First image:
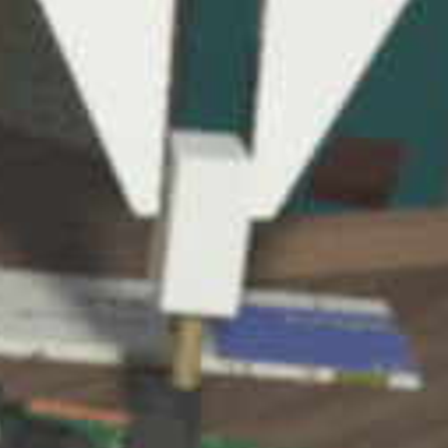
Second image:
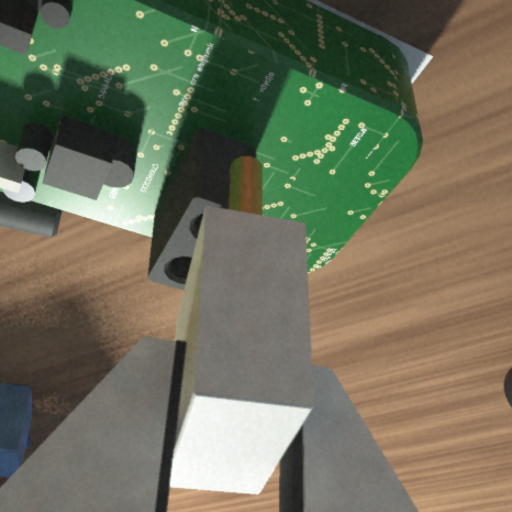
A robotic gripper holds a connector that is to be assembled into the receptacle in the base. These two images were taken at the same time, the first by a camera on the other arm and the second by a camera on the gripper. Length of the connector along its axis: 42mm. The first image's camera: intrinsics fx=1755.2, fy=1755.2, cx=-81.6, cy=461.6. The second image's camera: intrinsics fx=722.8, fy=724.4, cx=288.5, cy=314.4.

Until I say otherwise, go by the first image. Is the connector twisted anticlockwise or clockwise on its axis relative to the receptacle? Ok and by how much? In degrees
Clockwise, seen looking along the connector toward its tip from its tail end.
12 deg anticlockwise
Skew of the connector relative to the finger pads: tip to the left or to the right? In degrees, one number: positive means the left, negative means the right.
+2
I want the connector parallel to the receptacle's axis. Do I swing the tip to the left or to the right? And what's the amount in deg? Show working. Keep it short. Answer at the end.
Tip at [180, 373]
30 mm back along its center line: [200, 213]
If it were straight, that would be at [201, 213]
The difference has a component of 1.3 px to the left
At about 5.67 px/mm, that's 1.3 / 5.67 = 0.2 mm
Its tail end leans asin(0.2 / 30) = 0° that way
Answer: 0 deg
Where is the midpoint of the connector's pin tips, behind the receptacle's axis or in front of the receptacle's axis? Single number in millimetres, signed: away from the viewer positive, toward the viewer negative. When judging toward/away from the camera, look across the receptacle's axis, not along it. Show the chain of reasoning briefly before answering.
The first image: tip at [180, 373], receptacle at [168, 397]
The second image: tip at [238, 196], receptacle at [199, 250]
Let g be the gap along the axis, d the offset away from the first image's camera, and s the offset to the right in the first image
s ≈ 1.5 mm
In the first image it looks 4.6 mm out along the axis: 0.95 g + 0.31 d = 4.6
In the second image it looks -8.5 mm out along the axis: 0.76 g - 0.62 d + 0.18 s = -8.5
Solving: g = 0.2 mm, d = 14.3 mm
Answer: +14.3
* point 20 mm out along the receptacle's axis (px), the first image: [183, 287]
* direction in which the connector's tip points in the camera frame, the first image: [-0.07, 0.93, 0.36]
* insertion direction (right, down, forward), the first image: [-0.07, 0.93, 0.36]
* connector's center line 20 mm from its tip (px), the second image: [235, 302]
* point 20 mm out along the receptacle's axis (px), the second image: [193, 351]
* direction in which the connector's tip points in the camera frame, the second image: [-0.02, -0.81, 0.58]
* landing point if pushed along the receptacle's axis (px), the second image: [238, 196]
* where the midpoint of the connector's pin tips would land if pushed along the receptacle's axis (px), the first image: [180, 374]
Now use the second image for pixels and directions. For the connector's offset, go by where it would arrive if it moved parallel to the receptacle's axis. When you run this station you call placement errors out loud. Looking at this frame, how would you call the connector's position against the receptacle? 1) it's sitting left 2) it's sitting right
2
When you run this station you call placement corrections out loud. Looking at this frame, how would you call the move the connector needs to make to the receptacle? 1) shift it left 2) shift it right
1
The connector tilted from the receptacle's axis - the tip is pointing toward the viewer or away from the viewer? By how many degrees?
0 deg
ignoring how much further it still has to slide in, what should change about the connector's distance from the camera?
make it farther
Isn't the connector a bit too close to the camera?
Yes
